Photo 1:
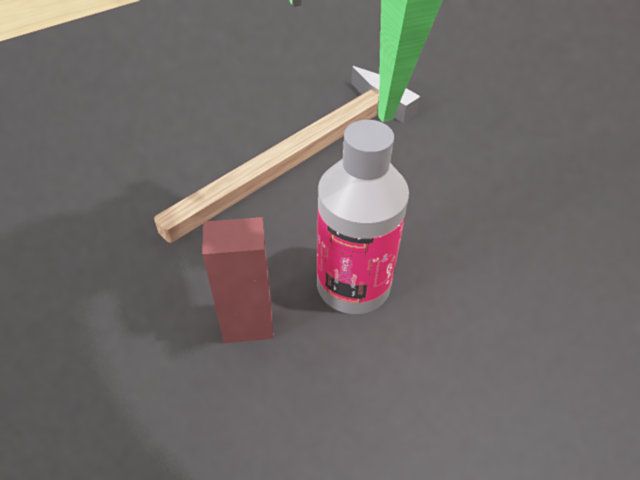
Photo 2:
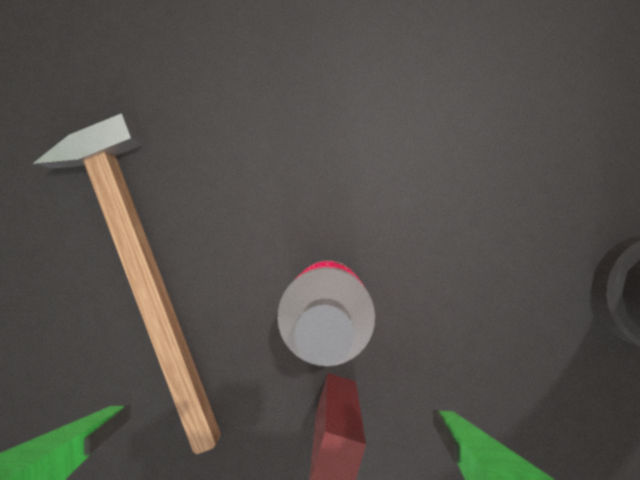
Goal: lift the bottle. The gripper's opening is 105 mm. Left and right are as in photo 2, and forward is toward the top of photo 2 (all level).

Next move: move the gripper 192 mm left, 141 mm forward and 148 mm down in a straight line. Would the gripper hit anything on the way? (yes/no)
no
